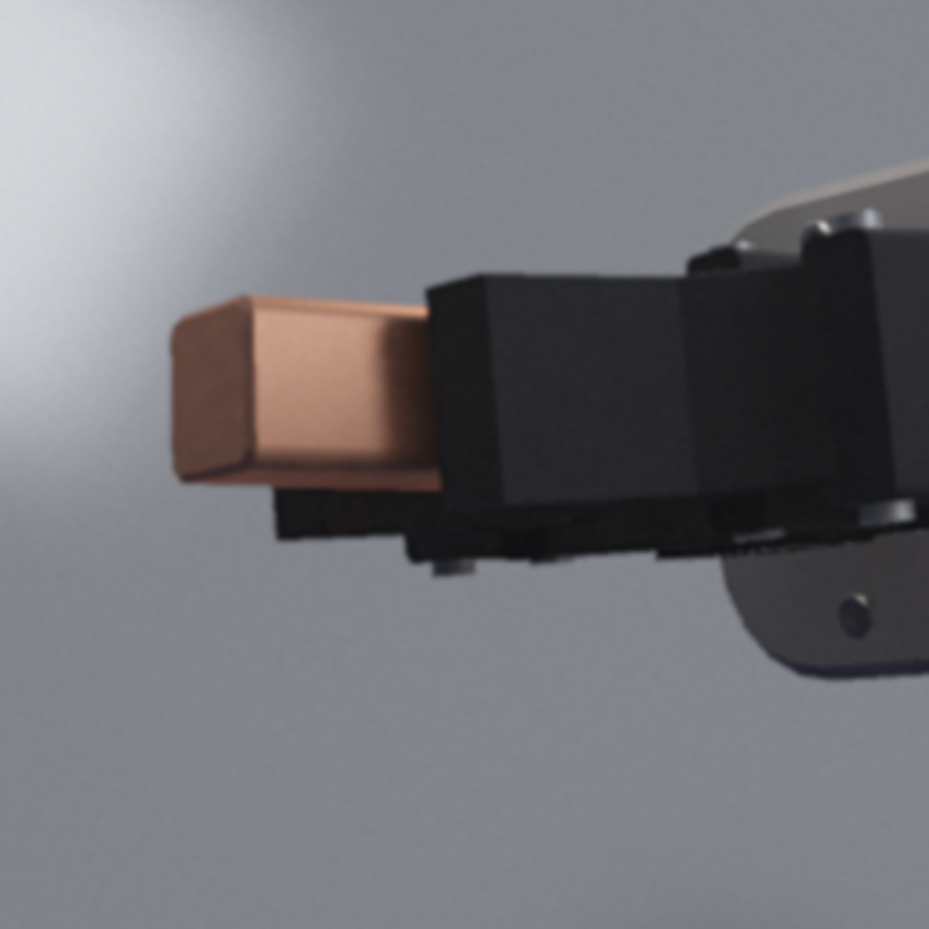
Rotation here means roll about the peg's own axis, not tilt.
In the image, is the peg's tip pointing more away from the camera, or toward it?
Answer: Toward

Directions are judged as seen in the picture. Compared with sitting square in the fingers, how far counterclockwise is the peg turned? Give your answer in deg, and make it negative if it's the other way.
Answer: 0
